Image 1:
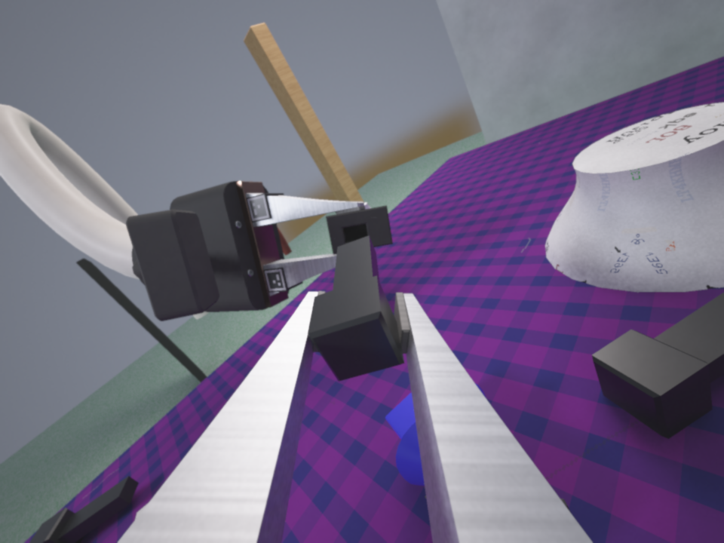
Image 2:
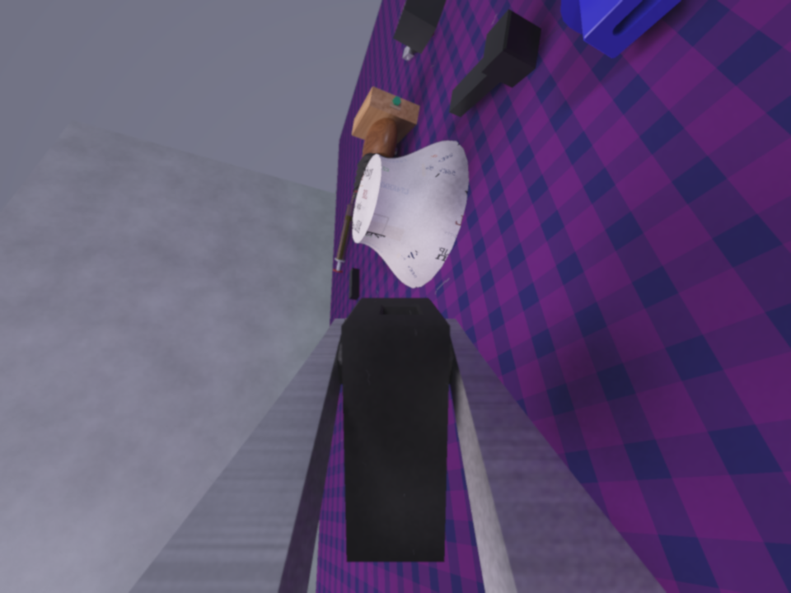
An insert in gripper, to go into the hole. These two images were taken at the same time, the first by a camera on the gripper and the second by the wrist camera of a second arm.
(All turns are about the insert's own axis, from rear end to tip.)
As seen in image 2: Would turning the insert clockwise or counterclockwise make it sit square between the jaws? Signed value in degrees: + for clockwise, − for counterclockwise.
-22

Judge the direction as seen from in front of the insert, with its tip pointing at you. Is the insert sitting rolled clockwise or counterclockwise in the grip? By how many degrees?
Clockwise, 22°
